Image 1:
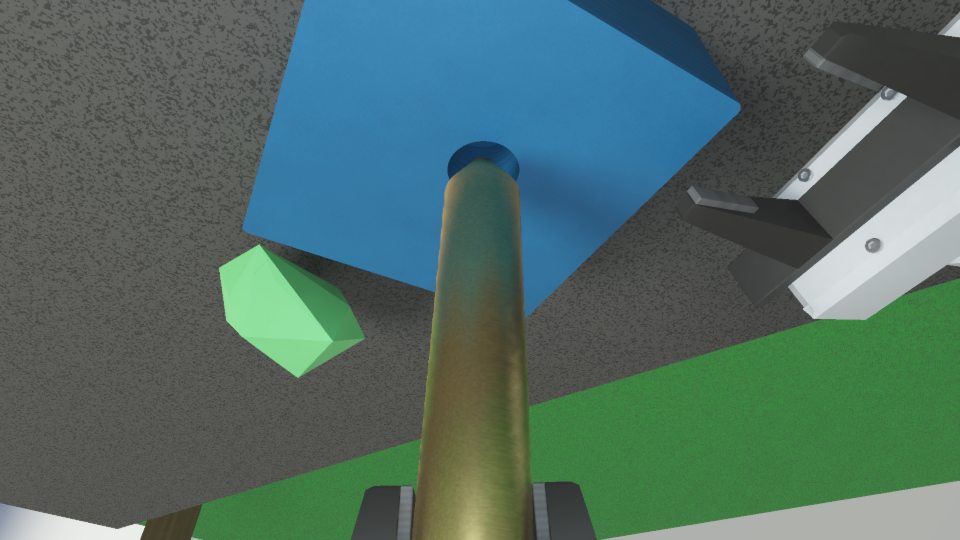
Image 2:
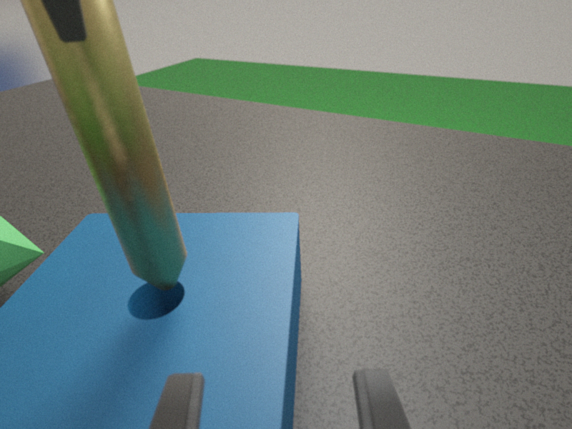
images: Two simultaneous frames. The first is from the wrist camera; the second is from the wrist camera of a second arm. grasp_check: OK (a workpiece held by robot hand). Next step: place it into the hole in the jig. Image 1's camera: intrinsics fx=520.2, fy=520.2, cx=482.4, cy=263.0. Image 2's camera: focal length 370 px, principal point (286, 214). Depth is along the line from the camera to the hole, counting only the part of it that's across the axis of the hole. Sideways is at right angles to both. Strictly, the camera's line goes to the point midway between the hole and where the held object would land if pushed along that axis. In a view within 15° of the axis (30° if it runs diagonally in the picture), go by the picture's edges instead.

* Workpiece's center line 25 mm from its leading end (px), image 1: (481, 224)
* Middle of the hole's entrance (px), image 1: (483, 171)

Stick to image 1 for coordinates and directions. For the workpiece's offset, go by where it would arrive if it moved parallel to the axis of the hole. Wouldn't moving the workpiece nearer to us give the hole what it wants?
No

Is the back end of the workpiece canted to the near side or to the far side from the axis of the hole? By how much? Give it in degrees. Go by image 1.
1° to the far side
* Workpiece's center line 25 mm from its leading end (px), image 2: (150, 235)
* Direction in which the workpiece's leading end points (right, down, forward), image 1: [0.02, -0.76, 0.64]
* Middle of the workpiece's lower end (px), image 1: (482, 166)
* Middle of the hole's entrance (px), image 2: (156, 297)
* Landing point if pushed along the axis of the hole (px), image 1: (482, 156)
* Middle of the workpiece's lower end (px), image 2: (167, 284)
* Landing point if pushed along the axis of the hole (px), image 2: (170, 292)

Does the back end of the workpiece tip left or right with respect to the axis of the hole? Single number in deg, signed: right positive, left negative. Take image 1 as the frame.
-1
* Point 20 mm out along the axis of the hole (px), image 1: (483, 213)
